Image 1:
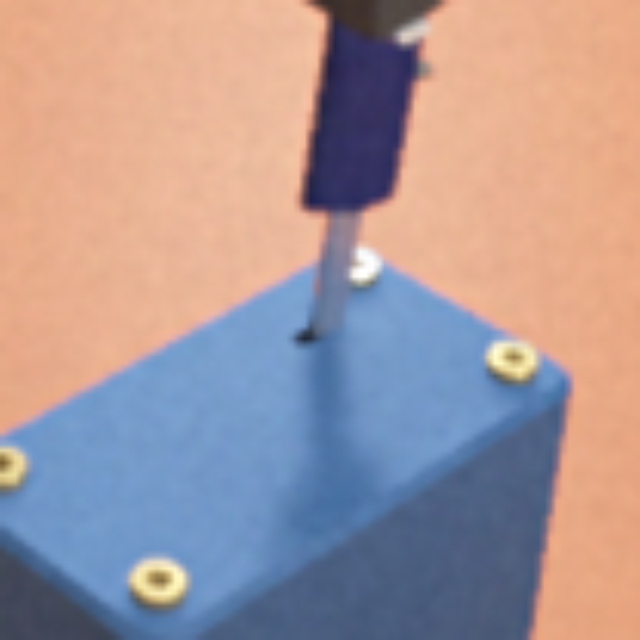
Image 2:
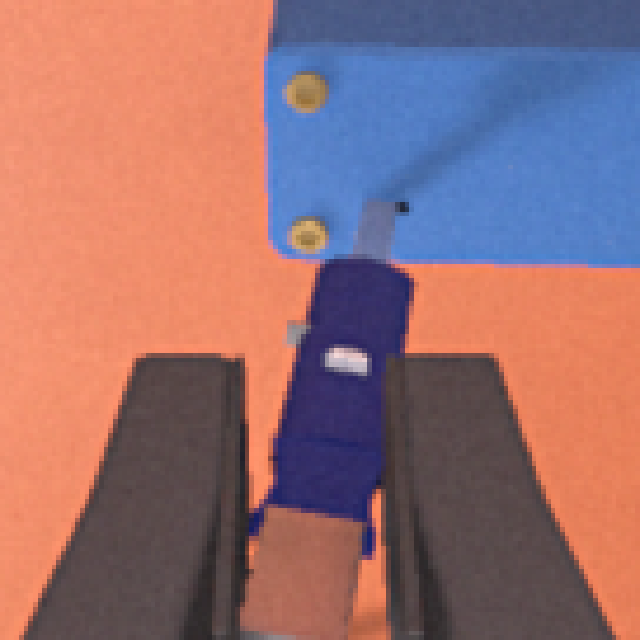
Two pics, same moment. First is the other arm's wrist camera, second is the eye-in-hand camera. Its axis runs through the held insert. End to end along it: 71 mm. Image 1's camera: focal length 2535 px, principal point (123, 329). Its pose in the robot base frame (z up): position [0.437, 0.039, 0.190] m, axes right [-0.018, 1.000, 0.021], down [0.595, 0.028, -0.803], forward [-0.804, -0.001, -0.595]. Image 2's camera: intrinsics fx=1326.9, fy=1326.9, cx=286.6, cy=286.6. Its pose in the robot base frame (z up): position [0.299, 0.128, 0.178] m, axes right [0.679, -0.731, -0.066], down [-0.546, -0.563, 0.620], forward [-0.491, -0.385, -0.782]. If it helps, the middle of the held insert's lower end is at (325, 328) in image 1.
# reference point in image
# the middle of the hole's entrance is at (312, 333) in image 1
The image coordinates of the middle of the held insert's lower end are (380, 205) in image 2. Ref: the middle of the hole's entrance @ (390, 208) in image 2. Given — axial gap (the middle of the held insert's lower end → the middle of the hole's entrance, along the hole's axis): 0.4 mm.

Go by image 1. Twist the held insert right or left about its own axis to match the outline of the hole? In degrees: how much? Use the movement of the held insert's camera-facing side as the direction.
Can't tell exactly from this view: somewhere between 15 deg left and 19 deg right. A closer look or another angle would help.
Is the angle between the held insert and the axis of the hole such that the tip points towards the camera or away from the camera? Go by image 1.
towards
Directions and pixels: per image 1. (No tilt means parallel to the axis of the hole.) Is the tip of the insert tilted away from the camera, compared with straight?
No
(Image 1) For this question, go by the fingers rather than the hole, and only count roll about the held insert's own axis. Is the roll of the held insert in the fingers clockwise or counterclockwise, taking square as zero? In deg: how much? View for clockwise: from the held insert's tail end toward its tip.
Hard to tell from this view: somewhere between 12 deg clockwise and 21 deg counterclockwise. I'd look again from closer, or from another side.
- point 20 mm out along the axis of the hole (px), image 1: (326, 166)
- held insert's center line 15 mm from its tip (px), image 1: (347, 199)
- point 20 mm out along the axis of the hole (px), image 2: (389, 305)
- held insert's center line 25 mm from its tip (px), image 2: (355, 328)
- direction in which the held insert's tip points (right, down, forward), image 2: [0.17, -0.61, 0.77]
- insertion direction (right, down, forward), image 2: [0.07, -0.62, 0.78]
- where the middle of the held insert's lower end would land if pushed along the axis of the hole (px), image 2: (380, 204)
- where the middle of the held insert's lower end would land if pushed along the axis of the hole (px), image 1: (325, 331)
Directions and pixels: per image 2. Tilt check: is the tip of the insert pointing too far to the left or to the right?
right
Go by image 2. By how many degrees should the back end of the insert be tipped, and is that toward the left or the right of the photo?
6°, toward the right.
